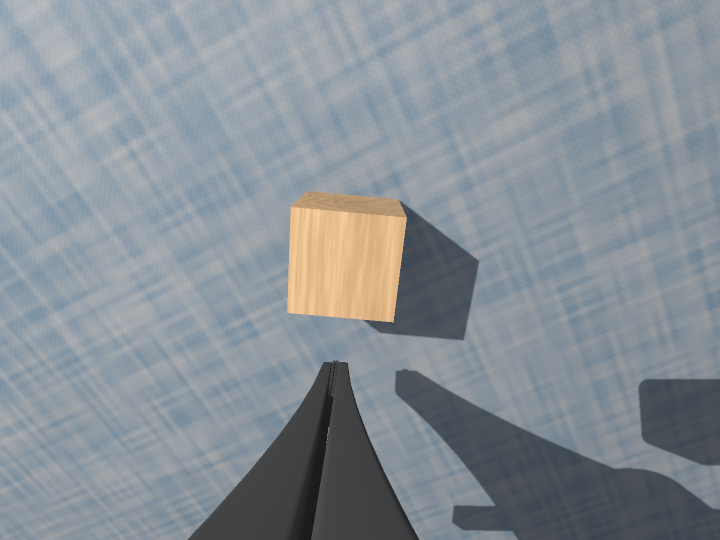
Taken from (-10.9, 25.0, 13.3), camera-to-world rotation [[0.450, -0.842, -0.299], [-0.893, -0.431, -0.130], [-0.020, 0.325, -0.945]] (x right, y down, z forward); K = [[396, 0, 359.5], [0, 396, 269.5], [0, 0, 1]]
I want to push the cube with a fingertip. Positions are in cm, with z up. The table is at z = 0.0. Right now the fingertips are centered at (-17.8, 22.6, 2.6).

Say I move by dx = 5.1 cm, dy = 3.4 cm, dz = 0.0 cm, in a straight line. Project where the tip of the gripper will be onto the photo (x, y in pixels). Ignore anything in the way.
(305, 177)

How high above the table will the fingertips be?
2.6 cm

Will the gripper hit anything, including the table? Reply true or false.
true

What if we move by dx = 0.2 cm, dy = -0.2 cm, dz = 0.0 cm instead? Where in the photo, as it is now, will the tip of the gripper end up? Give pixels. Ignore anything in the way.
(344, 372)

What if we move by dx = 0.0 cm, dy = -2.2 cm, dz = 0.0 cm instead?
(397, 402)

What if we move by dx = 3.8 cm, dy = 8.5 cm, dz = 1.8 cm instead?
(51, 133)
